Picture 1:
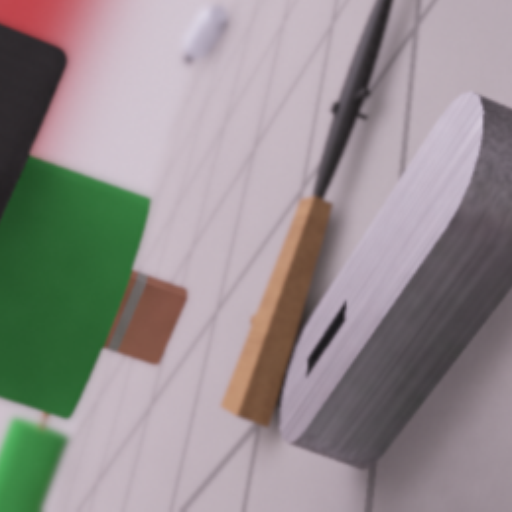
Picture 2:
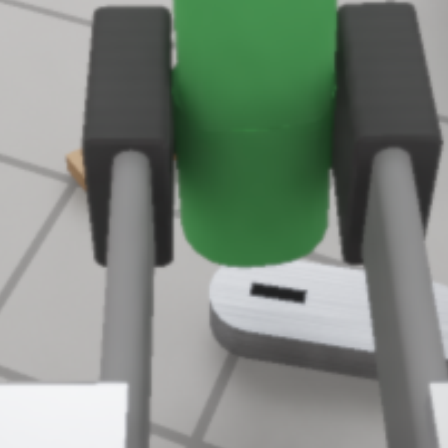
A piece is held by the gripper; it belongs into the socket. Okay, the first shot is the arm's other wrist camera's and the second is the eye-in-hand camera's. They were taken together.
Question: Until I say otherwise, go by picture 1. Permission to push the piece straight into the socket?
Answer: No. Roll the piece 16° clockwise, as seen from its back end. Shift the piece 3.6 mm up in the image and 1.4 mm closer to the camera. Then guide it straight in.
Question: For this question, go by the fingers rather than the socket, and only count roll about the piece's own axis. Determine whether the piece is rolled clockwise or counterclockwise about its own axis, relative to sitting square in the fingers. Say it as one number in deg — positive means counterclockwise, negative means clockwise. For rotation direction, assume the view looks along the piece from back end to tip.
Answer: 5
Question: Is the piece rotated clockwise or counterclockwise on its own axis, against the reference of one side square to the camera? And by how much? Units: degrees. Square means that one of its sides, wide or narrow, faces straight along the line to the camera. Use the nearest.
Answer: 31° clockwise
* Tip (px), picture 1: (173, 328)
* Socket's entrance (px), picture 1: (326, 339)
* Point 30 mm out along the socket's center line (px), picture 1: (9, 221)
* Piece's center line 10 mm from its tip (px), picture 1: (66, 291)
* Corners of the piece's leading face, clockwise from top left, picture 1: (189, 289), (188, 298), (158, 367), (159, 357)
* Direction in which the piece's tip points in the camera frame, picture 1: [0.92, 0.36, 0.14]
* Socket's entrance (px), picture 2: (278, 292)
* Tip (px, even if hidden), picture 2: (254, 243)
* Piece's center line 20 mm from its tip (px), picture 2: (253, 147)
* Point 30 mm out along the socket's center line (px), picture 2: (285, 158)
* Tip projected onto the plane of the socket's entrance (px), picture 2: (253, 298)
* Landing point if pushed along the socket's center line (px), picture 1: (309, 377)
